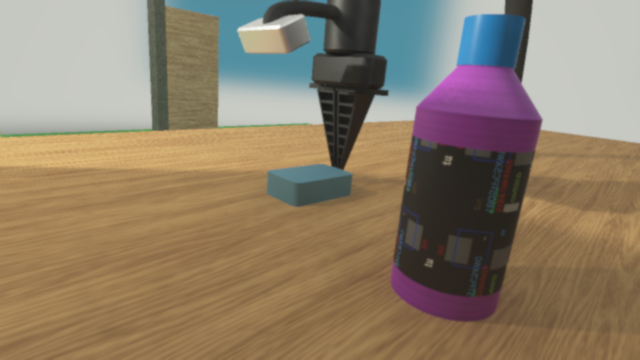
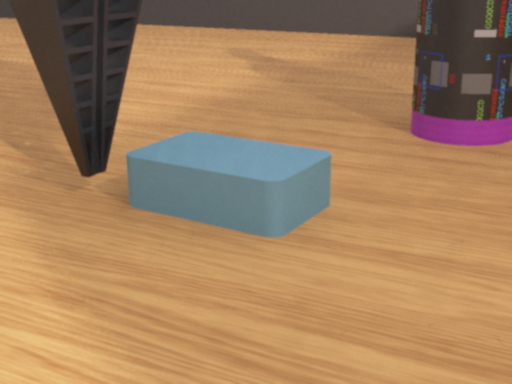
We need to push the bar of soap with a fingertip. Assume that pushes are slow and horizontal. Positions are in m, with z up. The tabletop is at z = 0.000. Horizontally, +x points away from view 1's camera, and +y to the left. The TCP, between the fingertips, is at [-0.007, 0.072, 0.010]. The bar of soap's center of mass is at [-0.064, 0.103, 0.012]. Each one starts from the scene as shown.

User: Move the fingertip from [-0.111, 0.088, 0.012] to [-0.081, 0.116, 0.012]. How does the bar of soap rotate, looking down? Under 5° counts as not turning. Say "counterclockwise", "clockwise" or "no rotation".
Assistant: clockwise

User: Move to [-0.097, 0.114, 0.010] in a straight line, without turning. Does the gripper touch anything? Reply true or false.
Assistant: true

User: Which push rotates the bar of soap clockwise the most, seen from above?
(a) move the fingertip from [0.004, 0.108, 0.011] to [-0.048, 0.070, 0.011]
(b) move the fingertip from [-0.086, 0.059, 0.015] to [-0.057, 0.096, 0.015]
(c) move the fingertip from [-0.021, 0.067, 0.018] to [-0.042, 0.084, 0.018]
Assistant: (a)

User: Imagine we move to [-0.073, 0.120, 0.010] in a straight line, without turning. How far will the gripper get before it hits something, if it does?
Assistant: About 0.018 m

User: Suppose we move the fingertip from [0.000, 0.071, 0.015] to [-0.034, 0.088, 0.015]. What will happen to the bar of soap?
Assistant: It slides along with almost no turn.

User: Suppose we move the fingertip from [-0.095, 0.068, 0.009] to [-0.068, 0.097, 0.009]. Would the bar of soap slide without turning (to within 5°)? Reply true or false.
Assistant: true

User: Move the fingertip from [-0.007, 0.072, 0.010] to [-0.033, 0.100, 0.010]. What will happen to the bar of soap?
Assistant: It slides, and turns counterclockwise by about 10° (seen from above).
